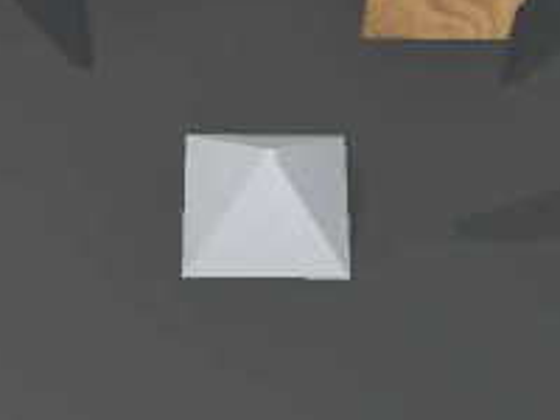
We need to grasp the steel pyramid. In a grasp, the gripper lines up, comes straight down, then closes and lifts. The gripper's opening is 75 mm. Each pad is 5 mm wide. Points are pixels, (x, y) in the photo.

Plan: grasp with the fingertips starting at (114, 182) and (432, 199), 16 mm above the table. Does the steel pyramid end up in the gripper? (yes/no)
no
